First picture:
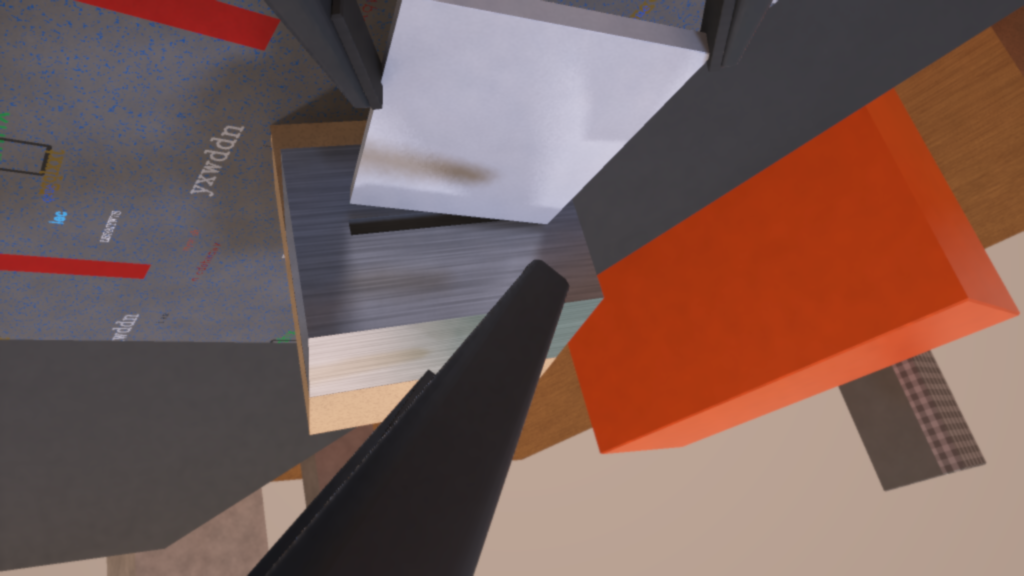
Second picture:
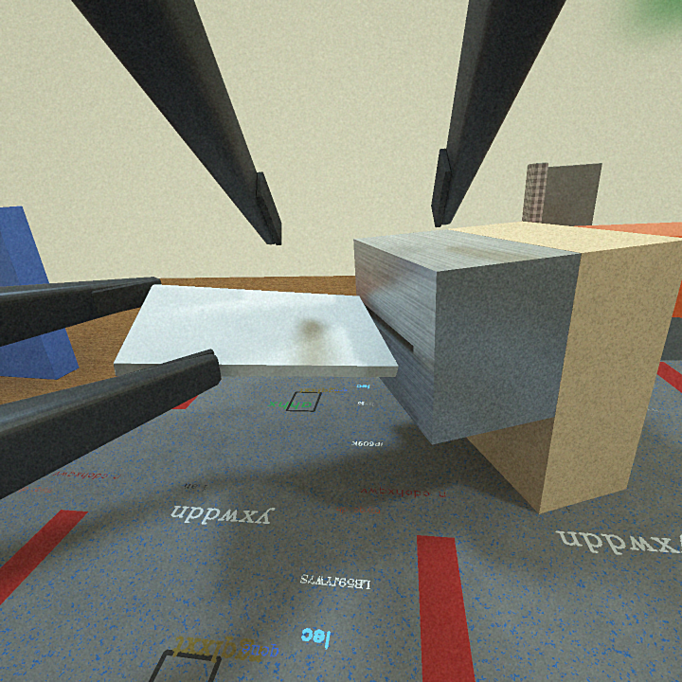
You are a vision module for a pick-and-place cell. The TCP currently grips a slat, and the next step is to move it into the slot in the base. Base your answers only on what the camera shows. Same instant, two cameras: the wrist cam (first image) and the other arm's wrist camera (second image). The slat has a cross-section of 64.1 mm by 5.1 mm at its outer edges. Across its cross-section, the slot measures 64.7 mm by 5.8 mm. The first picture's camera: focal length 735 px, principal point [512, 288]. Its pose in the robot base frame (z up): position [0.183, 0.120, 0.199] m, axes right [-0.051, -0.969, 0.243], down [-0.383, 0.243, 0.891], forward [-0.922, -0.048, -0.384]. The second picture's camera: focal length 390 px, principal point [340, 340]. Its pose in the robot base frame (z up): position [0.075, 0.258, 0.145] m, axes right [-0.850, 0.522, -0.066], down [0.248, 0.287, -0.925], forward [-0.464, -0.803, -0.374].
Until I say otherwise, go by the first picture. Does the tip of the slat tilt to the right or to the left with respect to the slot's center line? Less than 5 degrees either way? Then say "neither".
left
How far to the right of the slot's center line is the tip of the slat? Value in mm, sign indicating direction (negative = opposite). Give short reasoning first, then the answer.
Tip at [452, 207], slot at [450, 217]
Gap along the axis ≈ 4.3 mm
Pushed straight in, it lands at [450, 214]
Its miss has a component of 1.6 px to the left
Scale that way ≈ 3.11 px/mm
Offset = 1.6 / 3.11 = 0.5 mm
So: -0.5
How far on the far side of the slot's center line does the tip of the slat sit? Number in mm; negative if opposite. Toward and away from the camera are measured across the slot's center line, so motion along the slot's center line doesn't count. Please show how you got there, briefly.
The first picture: tip at [452, 207], slot at [450, 217]
The second picture: tip at [375, 330], slot at [384, 326]
Let g be the gap along the axis, d the offset away from the first picture's camera, and s the offset to the right in the first picture
s ≈ -0.5 mm
In the first picture it looks 3.5 mm out along the axis: 0.54 g + 0.84 d = 3.5
In the second picture it looks 4.3 mm out along the axis: 0.95 g + 0.24 d + 0.21 s = 4.3
Solving: g = 4.3 mm, d = 1.4 mm
So: 1.4
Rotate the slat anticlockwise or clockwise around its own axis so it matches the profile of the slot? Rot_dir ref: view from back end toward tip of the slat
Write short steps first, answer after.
Across its tip, its midline runs from [350, 196] to [546, 217]
Matched to the slot, that would run from [351, 214] to [544, 199]
So it's rolled about 11° clockwise
So: anticlockwise
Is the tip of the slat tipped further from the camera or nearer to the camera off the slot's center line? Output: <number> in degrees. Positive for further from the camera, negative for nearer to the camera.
9
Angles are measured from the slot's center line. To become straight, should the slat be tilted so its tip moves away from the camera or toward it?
It should be tilted so its tip moves toward the camera.
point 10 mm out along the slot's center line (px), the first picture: [455, 201]
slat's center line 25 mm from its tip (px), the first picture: [471, 174]
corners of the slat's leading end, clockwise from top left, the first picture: [350, 188], [546, 210], [546, 224], [349, 203]
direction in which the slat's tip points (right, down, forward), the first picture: [-0.30, 0.27, 0.91]
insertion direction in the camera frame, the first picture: [-0.23, 0.44, 0.87]
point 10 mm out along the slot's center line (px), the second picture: [363, 329]
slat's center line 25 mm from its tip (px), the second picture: [322, 329]
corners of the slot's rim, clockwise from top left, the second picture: [362, 302], [413, 346], [413, 359], [363, 312]
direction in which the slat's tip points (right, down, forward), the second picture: [0.97, 0.03, 0.25]
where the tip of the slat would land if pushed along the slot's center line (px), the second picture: [384, 329]
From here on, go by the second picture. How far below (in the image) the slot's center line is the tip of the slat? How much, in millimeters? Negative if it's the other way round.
1.3
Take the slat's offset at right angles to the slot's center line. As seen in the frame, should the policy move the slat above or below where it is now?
Above
